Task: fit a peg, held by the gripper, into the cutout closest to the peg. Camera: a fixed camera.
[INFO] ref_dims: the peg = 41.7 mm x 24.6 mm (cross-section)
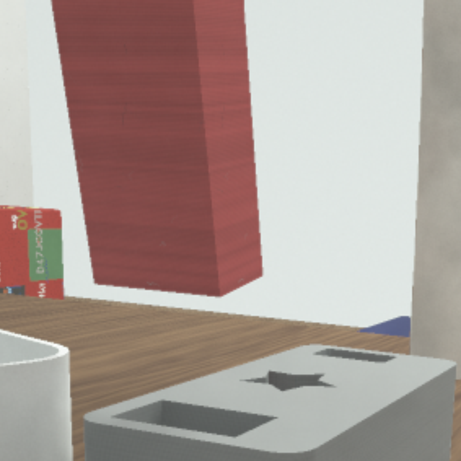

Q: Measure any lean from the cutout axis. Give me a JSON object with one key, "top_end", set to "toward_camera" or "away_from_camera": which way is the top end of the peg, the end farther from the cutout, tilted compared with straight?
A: {"top_end": "toward_camera"}

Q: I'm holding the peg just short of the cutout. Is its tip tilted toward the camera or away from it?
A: Away from the camera.

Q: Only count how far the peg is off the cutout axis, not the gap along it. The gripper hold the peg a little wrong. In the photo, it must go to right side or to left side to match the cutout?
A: Right side

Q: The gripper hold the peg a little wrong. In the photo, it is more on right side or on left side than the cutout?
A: Left side

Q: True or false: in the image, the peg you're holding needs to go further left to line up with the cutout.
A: False

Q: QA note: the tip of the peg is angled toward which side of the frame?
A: Right

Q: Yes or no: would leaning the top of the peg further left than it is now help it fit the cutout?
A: no
